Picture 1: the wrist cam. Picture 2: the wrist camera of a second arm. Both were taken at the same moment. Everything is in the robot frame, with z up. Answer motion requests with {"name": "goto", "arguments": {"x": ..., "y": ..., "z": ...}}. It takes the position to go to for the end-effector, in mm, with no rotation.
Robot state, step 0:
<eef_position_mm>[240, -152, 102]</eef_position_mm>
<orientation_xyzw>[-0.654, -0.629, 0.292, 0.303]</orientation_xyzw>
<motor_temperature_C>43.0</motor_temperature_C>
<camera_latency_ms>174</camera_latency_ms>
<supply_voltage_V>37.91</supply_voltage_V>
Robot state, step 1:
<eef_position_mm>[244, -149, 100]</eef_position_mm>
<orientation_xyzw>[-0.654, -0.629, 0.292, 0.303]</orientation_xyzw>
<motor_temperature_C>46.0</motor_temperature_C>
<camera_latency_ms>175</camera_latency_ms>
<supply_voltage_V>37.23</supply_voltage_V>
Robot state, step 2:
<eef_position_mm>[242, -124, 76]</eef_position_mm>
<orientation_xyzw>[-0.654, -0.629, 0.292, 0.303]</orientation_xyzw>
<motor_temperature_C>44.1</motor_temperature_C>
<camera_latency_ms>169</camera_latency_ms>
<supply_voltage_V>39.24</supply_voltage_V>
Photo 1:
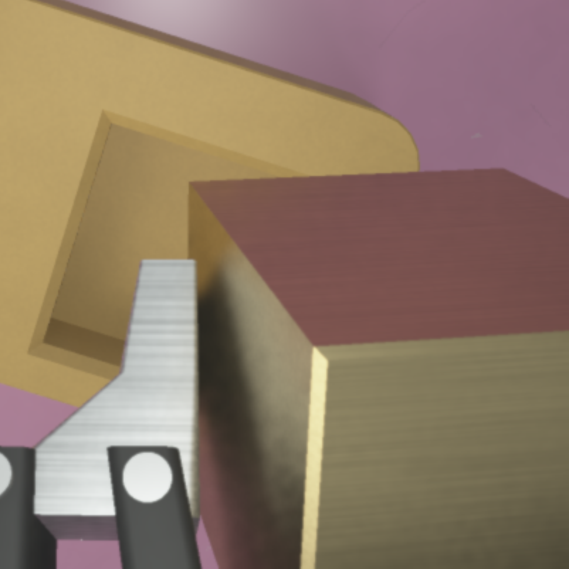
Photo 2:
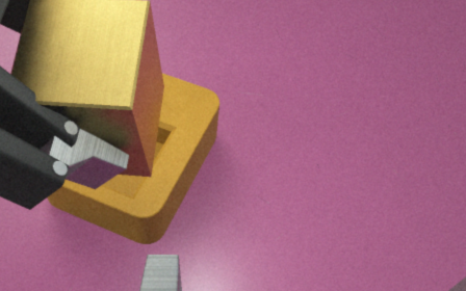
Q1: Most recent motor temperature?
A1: 44.1 C

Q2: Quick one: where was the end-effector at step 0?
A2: [240, -152, 102]

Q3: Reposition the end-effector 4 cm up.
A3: {"name": "goto", "arguments": {"x": 242, "y": -124, "z": 116}}
